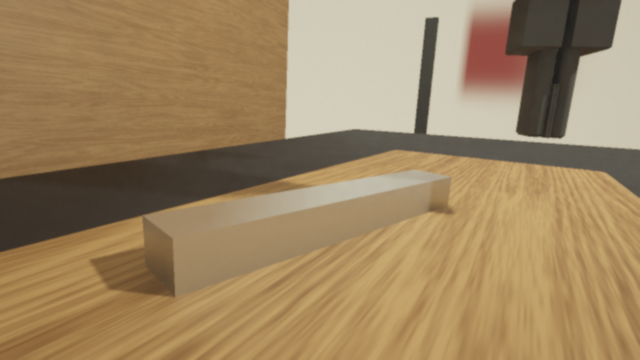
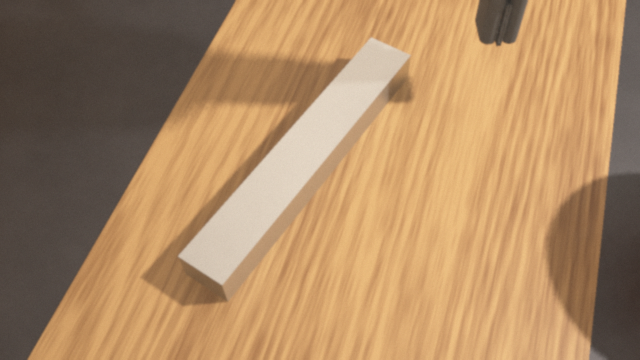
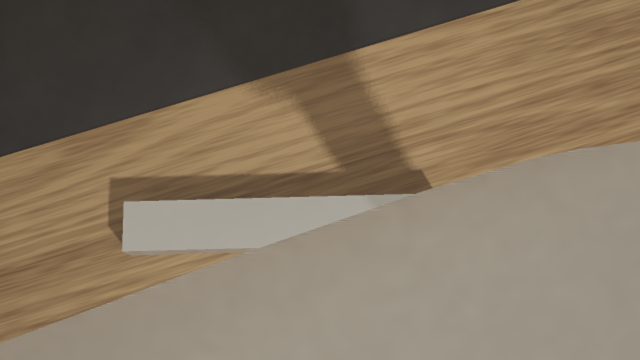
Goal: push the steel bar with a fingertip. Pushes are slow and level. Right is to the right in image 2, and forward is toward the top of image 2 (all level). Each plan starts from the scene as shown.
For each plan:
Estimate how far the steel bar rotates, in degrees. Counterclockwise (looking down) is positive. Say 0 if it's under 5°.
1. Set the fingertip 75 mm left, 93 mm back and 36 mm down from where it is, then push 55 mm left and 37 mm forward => -26
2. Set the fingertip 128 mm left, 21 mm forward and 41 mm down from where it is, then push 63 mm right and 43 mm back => -24
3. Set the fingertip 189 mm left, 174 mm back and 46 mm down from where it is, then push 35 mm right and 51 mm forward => 0
